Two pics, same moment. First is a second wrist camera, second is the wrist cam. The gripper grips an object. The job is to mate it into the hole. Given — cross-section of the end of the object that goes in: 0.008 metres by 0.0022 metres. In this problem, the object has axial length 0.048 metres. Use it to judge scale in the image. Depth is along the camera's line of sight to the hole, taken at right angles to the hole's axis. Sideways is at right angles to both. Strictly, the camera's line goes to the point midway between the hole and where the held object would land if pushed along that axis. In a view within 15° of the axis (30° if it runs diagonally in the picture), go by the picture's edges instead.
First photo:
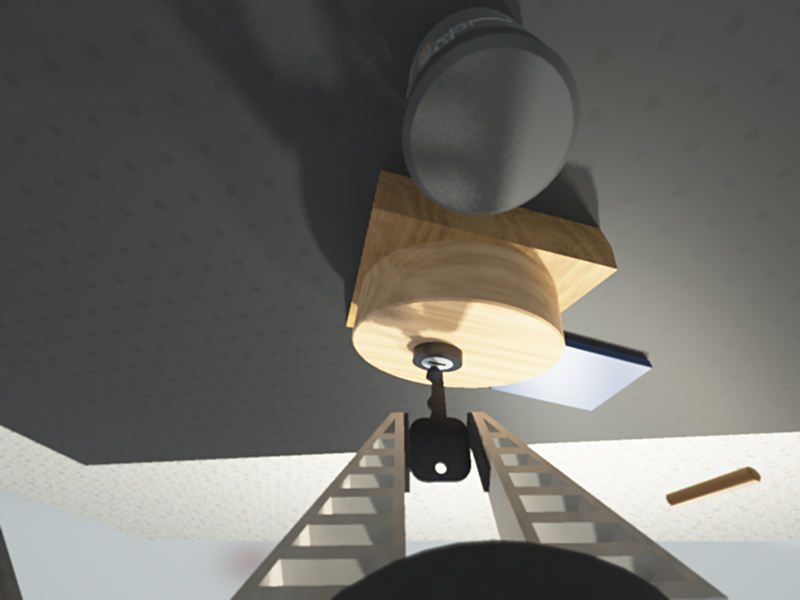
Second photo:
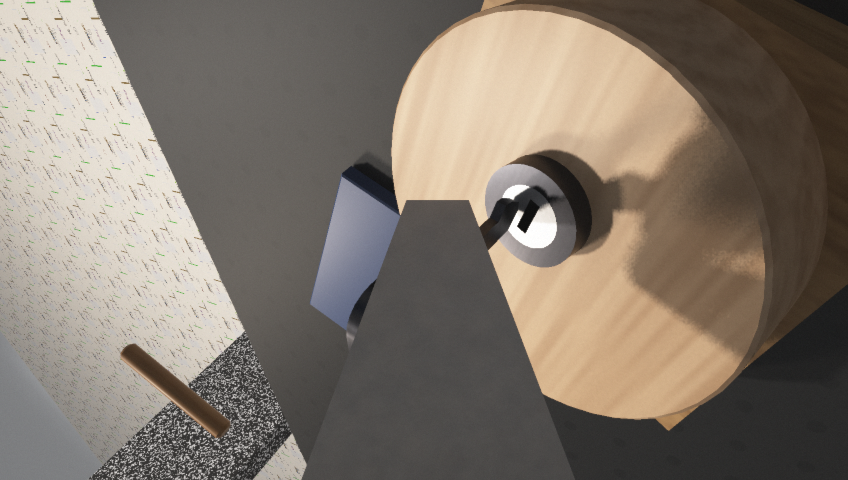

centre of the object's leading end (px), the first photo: (433, 367)
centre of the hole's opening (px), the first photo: (437, 363)
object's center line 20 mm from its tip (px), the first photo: (436, 409)
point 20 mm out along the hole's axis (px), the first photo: (434, 407)
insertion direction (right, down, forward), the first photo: [0.11, -0.85, 0.52]
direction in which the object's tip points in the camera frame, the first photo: [-0.01, -0.77, 0.63]
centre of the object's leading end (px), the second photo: (513, 204)
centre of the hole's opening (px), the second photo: (528, 217)
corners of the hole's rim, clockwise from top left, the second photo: (530, 198), (540, 207), (525, 234), (516, 226)
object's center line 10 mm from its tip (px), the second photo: (487, 231)
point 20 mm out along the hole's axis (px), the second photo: (462, 259)
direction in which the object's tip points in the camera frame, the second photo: [0.61, -0.56, 0.56]
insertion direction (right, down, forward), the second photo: [0.70, -0.41, 0.58]
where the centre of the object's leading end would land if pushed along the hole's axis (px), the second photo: (515, 203)
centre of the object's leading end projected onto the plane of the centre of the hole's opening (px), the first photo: (433, 366)

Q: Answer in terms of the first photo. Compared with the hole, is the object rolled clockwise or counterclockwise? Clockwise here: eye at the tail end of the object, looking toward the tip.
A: counterclockwise

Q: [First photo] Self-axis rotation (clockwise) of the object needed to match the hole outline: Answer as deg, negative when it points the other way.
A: 14

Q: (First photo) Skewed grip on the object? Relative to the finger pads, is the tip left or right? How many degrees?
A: 0°

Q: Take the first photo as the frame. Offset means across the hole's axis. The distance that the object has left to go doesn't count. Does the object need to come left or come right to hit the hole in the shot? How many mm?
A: Right, 1.5 mm

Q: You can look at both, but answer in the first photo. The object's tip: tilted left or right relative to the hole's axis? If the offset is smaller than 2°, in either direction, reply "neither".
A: left

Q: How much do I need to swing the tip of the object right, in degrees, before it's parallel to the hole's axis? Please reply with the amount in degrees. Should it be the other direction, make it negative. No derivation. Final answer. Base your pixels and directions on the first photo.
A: 7

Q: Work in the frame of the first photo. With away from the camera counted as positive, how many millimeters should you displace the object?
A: -3.5 mm

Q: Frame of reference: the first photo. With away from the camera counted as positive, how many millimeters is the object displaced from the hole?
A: 3.5 mm

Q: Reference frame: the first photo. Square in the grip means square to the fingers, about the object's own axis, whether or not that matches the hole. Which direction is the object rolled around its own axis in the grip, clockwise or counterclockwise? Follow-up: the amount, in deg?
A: 0°

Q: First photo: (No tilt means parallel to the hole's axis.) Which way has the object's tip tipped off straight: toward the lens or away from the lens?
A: Away from the lens, by 7°.

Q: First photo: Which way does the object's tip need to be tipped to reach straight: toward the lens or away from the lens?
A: Toward the lens, by 7°.

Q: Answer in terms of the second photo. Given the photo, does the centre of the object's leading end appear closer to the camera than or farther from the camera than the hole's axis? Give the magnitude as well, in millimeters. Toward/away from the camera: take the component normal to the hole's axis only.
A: 1.1 mm farther
